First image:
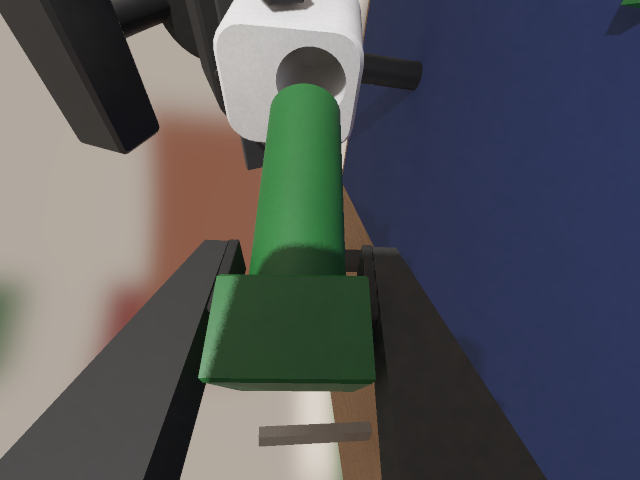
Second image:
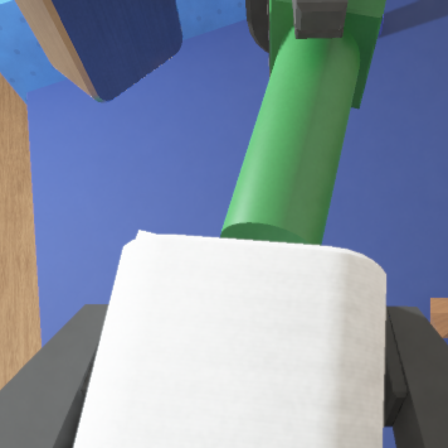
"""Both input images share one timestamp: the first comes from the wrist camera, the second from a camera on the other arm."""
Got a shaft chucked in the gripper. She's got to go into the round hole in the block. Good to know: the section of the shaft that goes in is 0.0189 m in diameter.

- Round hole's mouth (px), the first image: [311, 84]
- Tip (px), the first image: [305, 115]
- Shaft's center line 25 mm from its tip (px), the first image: [301, 190]
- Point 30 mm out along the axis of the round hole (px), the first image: [302, 154]
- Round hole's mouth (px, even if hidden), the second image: [245, 301]
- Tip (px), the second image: [268, 250]
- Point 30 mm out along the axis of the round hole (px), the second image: [264, 163]
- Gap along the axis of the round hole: 10 mm
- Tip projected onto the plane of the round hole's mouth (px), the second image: [262, 301]
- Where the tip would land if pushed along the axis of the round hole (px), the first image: [307, 95]
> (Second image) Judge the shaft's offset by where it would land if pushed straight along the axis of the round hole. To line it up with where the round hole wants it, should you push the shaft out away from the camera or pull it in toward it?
Push out
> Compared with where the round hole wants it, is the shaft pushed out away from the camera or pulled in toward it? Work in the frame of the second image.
Pulled in
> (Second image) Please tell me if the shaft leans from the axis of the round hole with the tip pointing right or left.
Left
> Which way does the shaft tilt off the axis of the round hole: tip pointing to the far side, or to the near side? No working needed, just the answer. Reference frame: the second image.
Near side
